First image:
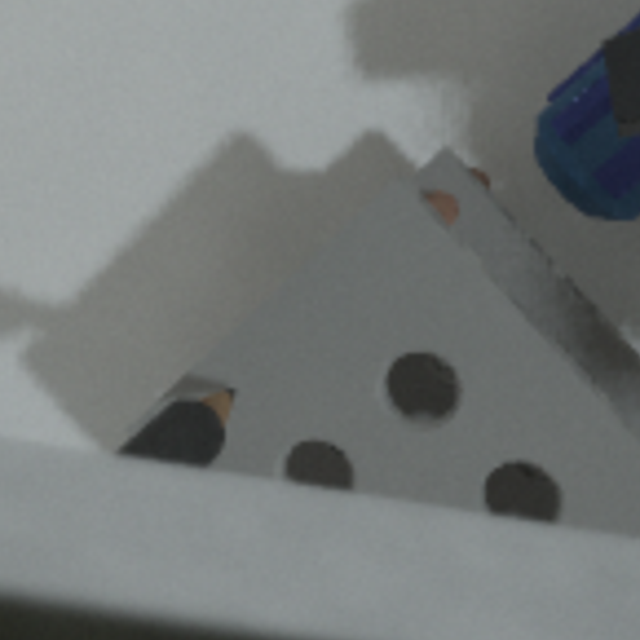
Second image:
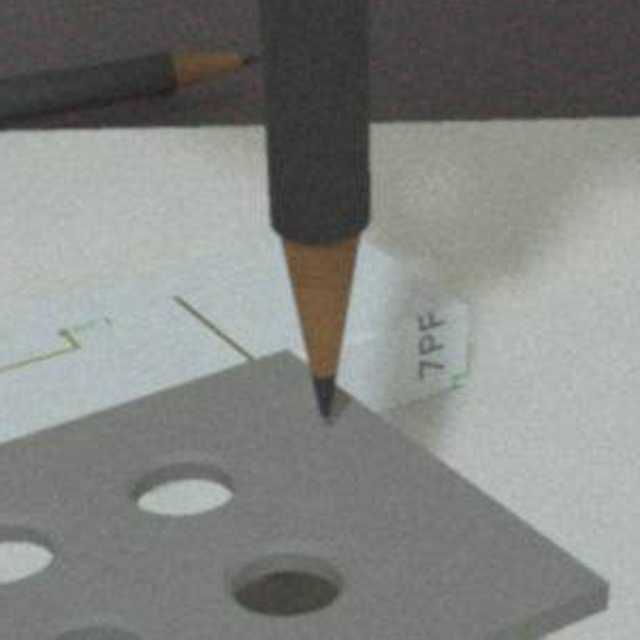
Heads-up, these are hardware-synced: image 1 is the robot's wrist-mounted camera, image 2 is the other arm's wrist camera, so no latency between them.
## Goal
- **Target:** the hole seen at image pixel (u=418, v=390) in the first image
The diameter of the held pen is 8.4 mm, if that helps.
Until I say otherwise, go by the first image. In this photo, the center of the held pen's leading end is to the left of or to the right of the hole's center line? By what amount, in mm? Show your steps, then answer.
Leading end at [232, 391], hole at [418, 390]
Gap along the axis ≈ 1.9 mm
Pushed straight in, it lands at [238, 387]
Its miss has a component of 179.7 px to the left
Scale that way ≈ 8.02 px/mm
Offset = 179.7 / 8.02 = 22.4 mm
Final answer: 22.4 mm left
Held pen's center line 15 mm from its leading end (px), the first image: [200, 422]
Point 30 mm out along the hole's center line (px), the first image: [343, 466]
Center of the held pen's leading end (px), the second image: [325, 415]
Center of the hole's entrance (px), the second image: [286, 577]
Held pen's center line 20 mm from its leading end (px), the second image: [320, 218]
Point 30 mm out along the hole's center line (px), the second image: [266, 228]
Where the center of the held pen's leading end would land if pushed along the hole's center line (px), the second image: [325, 433]
